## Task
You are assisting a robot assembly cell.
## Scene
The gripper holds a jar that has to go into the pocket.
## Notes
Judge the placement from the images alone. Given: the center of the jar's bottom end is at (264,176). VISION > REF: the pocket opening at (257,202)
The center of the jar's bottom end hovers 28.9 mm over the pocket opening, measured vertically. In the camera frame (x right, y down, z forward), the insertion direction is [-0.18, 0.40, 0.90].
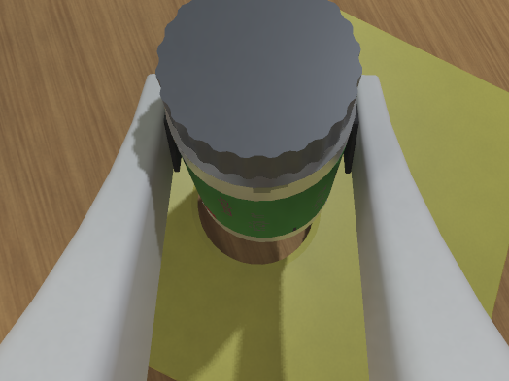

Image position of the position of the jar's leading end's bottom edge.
(264,235)

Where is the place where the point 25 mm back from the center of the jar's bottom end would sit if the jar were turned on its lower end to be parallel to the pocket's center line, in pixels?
(284,148)

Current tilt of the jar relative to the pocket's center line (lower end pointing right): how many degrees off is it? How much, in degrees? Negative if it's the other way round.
+12

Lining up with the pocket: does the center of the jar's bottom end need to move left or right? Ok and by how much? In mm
3.2 mm right

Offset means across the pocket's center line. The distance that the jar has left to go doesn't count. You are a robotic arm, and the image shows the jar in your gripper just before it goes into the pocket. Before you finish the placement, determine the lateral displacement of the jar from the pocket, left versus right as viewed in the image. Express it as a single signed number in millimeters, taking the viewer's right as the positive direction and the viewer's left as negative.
-3.2 mm

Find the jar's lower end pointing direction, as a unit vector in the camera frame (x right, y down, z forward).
[0.02, 0.41, 0.91]

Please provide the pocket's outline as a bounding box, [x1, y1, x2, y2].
[198, 146, 314, 263]

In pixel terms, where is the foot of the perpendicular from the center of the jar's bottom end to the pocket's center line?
(276,178)

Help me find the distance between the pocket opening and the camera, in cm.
19.1 cm

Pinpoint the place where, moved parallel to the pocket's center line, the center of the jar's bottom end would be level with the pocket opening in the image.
(247,200)

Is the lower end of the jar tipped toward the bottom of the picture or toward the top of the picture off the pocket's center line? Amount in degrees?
0°

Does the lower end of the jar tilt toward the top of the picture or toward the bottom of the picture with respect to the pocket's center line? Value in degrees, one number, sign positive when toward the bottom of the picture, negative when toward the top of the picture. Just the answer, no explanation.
0
